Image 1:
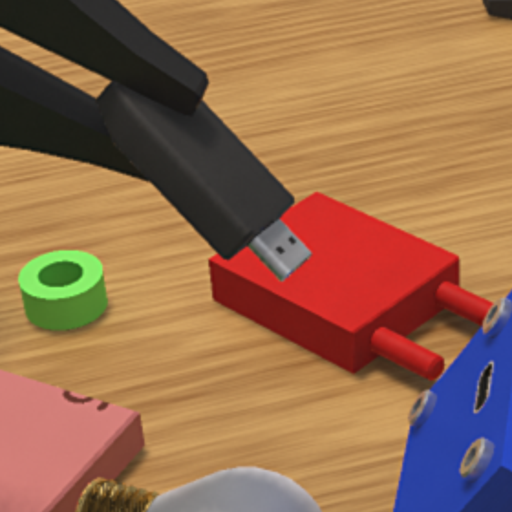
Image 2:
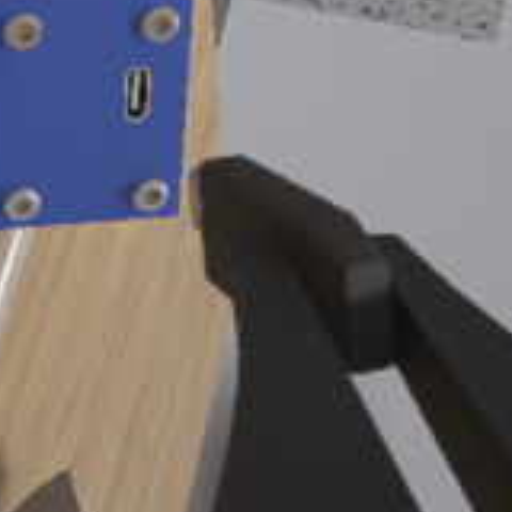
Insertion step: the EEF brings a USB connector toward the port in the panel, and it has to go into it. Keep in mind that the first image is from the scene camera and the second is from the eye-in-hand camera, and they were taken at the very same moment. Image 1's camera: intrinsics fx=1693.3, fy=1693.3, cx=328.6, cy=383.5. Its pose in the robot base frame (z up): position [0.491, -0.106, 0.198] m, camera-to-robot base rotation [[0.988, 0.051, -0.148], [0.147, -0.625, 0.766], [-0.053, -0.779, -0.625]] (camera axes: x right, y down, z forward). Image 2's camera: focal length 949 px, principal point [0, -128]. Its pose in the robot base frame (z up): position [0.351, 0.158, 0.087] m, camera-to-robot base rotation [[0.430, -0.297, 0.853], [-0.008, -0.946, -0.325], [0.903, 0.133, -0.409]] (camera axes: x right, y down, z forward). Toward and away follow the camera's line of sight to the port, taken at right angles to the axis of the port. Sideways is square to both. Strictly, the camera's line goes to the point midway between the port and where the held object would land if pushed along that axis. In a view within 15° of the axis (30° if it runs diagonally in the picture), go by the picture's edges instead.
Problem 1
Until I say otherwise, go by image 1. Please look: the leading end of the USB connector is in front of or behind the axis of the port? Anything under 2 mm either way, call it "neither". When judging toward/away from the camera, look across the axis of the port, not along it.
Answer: behind

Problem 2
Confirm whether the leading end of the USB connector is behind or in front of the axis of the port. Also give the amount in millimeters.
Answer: behind, 3 mm

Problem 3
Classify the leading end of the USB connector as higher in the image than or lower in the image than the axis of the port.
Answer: higher

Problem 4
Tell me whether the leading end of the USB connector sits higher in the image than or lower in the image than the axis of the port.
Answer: higher

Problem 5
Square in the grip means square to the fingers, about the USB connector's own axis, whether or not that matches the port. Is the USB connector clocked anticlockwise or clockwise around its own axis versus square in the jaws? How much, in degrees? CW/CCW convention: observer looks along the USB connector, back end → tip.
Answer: anticlockwise, 4°

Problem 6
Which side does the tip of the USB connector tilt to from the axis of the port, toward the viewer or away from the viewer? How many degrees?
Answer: toward, 11°

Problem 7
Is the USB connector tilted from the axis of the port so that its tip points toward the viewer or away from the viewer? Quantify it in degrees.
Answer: toward, 11°

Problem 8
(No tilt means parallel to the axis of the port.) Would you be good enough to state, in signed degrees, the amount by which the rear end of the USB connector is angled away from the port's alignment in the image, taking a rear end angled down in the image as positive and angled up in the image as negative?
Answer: -18°
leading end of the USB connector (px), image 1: [297, 268]
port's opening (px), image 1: [484, 387]
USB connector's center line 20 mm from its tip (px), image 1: [196, 161]
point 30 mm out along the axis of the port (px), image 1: [295, 284]
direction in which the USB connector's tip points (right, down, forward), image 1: [0.69, 0.73, 0.02]
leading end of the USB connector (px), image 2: [198, 198]
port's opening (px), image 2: [137, 93]
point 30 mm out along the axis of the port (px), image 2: [195, 218]
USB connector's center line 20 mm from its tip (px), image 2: [283, 257]
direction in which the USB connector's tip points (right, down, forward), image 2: [-0.25, 0.02, 0.97]
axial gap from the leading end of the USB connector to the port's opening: 30 mm
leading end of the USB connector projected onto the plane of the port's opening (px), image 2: [138, 75]
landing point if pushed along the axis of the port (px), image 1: [486, 372]

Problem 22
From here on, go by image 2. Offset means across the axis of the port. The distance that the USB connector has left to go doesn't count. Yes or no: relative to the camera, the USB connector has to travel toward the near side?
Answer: No

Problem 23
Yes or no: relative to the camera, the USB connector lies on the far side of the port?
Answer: No
